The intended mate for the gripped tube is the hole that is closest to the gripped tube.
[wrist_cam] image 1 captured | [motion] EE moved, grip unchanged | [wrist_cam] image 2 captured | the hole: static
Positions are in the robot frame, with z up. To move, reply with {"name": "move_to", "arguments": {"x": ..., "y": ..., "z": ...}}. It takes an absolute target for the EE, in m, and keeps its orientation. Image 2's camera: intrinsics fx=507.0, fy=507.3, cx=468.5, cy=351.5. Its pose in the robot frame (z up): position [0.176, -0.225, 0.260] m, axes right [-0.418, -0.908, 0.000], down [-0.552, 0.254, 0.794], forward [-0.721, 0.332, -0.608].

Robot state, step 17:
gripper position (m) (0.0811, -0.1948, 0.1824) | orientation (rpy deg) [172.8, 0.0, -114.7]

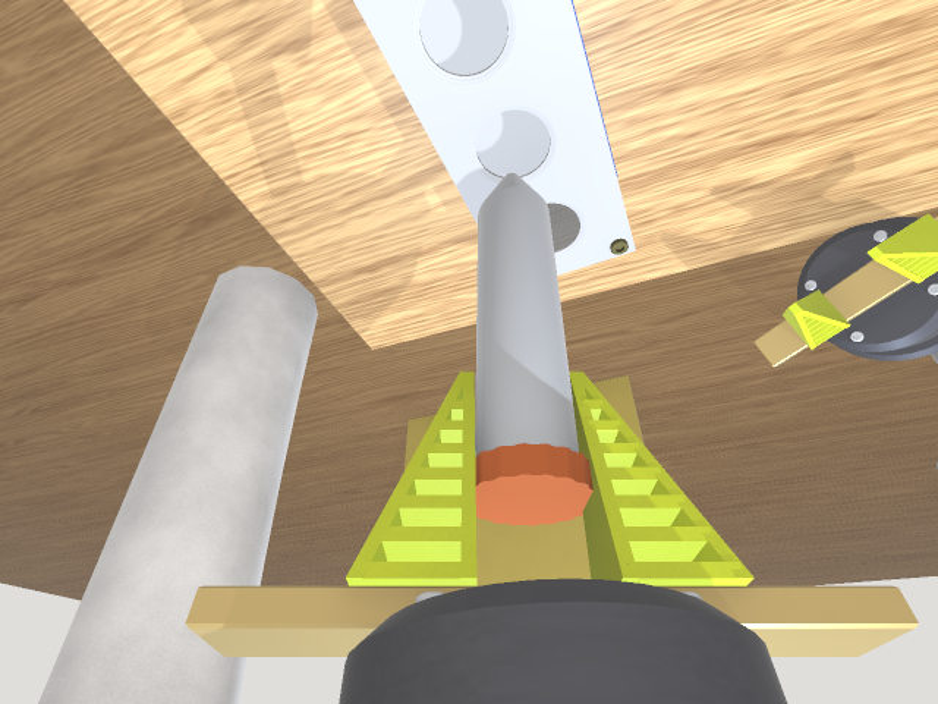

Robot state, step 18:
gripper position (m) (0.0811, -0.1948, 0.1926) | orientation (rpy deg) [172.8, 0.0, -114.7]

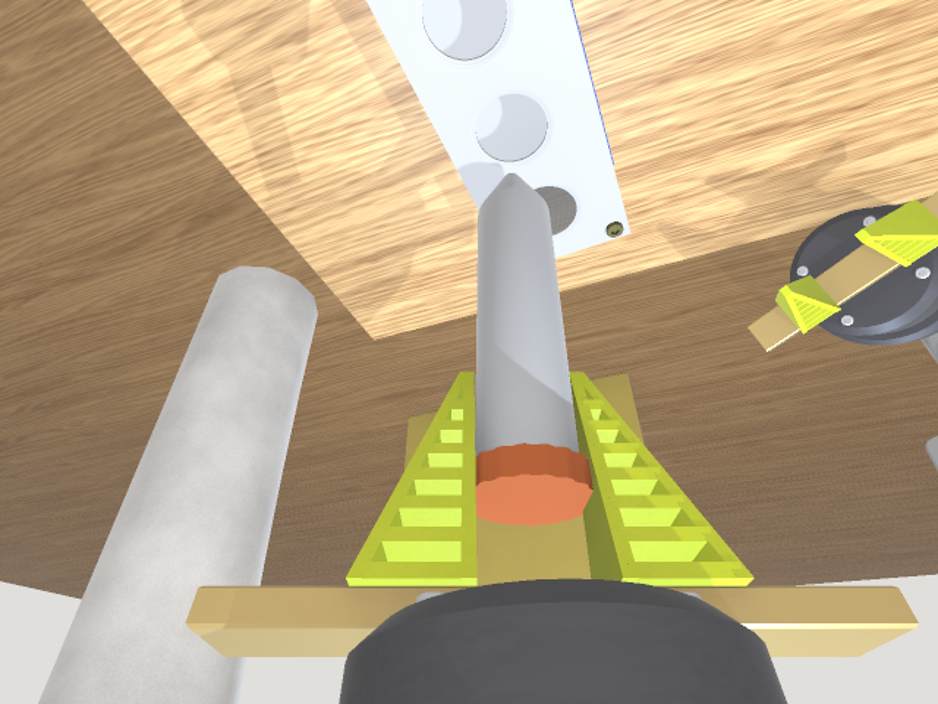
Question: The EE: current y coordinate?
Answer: -0.1948

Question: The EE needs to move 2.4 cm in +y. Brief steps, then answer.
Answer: Now at (0.0811, -0.1948, 0.1926)
Move by (0.0000, 0.0240, 0.0000)
x: 0.0811 + 0.0000 = 0.0811
y: -0.1948 + 0.0240 = -0.1708
z: 0.1926 + 0.0000 = 0.1926
=> {"name": "move_to", "arguments": {"x": 0.0811, "y": -0.1708, "z": 0.1926}}
